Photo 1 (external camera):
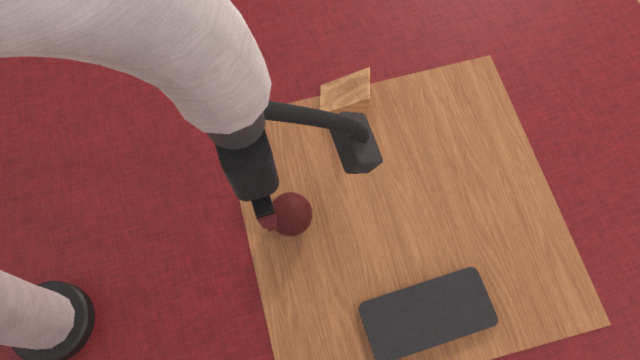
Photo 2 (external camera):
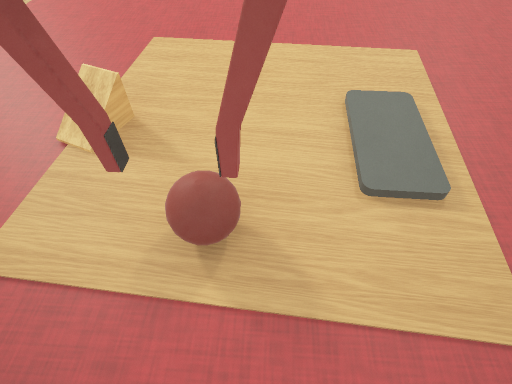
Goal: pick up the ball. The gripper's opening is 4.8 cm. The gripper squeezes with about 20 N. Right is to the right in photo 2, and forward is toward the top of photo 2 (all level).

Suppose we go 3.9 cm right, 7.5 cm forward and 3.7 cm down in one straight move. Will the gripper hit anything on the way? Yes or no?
No
